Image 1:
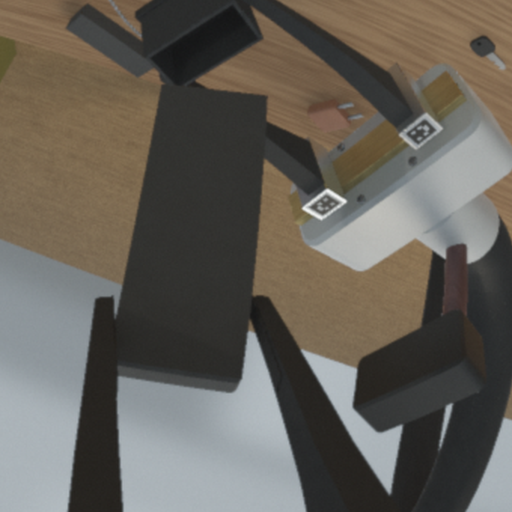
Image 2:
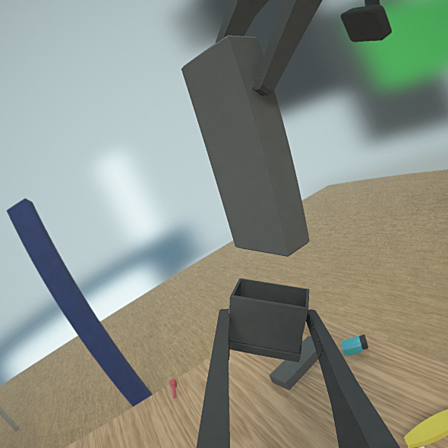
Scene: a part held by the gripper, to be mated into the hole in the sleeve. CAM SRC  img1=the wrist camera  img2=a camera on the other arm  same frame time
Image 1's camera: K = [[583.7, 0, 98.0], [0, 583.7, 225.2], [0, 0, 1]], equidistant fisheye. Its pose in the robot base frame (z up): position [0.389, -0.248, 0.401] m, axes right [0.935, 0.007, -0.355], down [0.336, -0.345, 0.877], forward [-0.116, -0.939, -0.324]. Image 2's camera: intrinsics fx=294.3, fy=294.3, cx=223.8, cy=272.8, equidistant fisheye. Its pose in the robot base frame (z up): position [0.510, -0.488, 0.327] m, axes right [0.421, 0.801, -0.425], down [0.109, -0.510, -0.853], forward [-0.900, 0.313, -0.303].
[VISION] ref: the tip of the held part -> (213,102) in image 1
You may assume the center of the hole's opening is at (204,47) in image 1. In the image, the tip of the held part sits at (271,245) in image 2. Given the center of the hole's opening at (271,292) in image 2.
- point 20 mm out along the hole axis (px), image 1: (211,78)
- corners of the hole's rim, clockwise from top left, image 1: (149,57), (232,4), (258,38), (177,87)
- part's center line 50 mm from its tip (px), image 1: (197,229)
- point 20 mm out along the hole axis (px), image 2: (275,258)
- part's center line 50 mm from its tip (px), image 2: (245,145)
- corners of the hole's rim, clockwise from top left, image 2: (241,279), (306,289), (305,307), (233,295)
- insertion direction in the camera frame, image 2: [-0.03, 0.89, 0.46]
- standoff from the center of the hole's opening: 28 mm
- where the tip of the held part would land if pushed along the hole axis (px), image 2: (265,294)
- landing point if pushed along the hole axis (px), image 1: (203,57)

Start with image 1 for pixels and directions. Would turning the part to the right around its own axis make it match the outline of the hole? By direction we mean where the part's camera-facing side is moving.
no

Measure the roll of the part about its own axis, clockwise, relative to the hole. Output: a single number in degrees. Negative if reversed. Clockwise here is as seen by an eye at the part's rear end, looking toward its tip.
+35.1

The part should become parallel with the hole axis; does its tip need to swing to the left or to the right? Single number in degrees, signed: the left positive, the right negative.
+14.9

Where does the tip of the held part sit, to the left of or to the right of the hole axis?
left

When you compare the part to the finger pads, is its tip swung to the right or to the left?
right

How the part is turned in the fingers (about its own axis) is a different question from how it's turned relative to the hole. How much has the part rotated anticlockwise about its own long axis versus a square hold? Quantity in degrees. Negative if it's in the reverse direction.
+7.9

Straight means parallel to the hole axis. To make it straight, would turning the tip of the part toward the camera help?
No

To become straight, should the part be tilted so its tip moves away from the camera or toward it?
It should be tilted so its tip moves away from the camera.

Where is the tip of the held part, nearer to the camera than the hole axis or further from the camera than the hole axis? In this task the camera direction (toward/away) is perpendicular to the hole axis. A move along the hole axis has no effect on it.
further

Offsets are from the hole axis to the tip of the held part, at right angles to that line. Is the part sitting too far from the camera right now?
Yes

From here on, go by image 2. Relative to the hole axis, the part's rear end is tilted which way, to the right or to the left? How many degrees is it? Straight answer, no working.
left, 17.7°
